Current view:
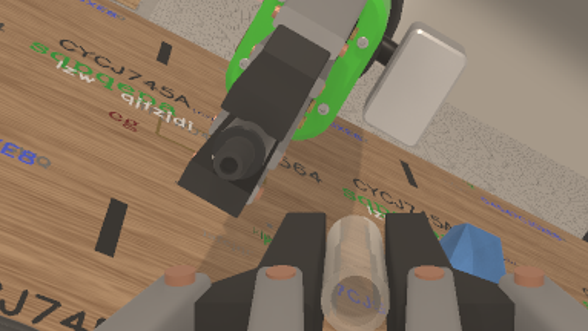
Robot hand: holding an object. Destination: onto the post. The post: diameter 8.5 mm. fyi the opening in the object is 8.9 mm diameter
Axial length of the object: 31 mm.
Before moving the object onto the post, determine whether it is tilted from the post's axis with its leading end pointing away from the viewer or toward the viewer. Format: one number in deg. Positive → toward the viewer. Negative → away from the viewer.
0

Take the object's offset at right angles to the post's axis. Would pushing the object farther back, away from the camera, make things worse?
Yes

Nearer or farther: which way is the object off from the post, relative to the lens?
Farther

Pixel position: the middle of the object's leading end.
(354, 242)

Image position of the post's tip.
(228, 165)

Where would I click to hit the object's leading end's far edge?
(346, 269)

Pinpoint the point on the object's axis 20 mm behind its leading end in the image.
(355, 277)

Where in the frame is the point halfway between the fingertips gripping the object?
(355, 258)

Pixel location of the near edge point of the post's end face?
(232, 152)

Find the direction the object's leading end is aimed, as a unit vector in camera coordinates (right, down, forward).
[-0.02, 0.01, 1.00]

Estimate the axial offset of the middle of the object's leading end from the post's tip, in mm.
11.7

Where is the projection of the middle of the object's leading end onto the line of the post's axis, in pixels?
(219, 177)

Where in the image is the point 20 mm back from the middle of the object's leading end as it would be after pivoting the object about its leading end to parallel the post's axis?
(355, 277)

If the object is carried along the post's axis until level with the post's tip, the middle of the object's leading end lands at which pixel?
(354, 226)

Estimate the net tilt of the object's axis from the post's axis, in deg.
0
